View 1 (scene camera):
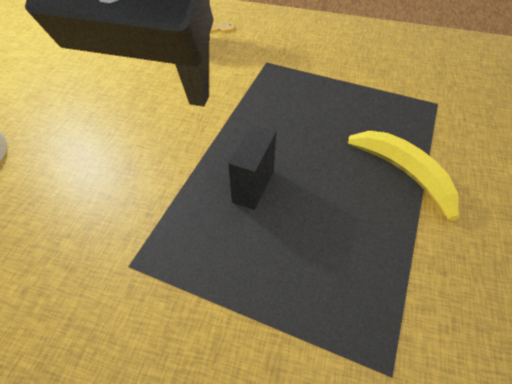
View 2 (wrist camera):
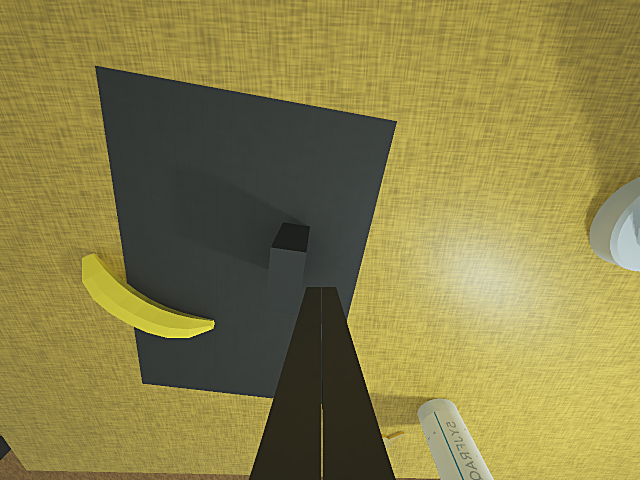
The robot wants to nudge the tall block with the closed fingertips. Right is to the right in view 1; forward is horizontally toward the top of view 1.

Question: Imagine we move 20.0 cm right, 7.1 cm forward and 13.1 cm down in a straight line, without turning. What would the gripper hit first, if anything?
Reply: The banana
